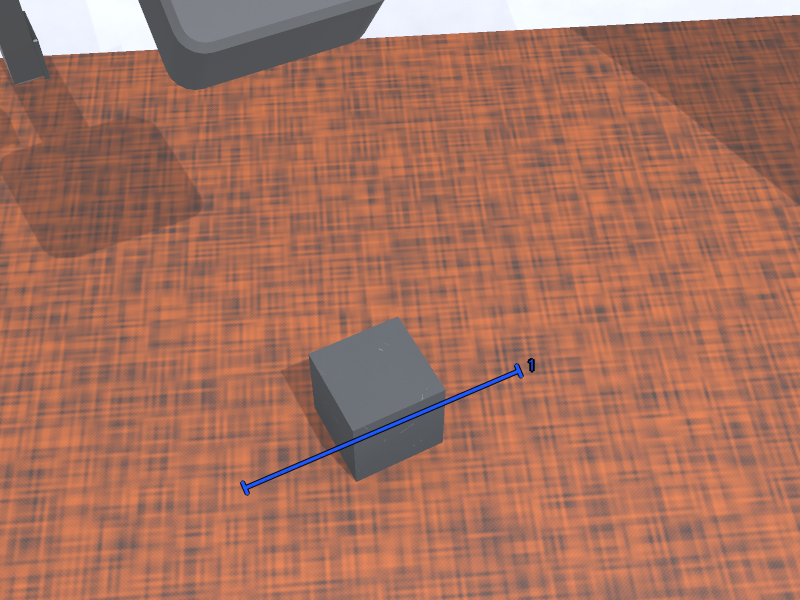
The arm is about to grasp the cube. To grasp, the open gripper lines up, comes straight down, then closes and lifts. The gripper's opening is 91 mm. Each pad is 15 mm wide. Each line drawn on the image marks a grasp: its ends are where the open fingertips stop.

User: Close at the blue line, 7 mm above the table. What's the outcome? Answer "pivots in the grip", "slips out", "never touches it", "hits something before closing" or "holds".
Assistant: holds
